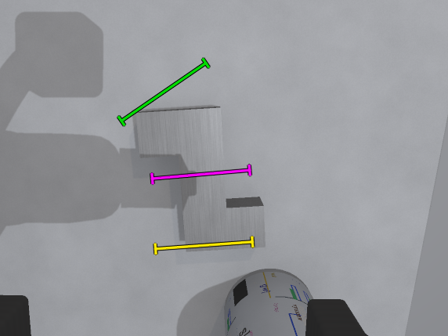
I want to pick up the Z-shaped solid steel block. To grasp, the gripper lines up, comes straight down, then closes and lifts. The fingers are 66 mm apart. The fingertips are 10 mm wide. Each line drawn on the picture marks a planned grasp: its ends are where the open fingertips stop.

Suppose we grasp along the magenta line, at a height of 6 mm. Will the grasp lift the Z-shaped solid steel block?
Yes
